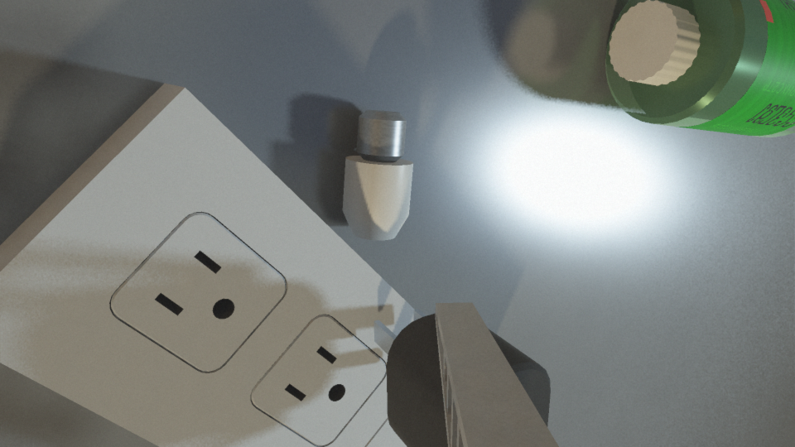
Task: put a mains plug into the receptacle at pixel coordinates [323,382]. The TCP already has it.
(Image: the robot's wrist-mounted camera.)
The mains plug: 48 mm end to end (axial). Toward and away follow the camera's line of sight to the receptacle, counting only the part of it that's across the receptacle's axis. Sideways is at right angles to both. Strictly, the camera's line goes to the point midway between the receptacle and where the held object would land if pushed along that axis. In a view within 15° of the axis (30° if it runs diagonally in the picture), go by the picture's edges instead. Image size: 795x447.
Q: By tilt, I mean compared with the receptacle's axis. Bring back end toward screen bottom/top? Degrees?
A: Toward screen top, 3°

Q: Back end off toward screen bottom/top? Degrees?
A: Toward screen bottom, 3°

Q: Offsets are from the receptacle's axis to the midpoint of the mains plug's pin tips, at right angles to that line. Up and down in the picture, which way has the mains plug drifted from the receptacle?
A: Up

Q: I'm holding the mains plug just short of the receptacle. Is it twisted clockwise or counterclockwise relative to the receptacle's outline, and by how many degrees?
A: Clockwise, 40 degrees.

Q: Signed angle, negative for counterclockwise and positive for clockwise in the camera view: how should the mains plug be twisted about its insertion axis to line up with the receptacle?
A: -40°

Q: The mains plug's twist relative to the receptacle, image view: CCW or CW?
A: CW

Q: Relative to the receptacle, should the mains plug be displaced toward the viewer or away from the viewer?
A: Toward the viewer

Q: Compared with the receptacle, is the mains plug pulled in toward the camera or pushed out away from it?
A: Pushed out

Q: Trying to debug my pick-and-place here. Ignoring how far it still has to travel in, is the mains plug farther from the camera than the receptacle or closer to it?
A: Farther
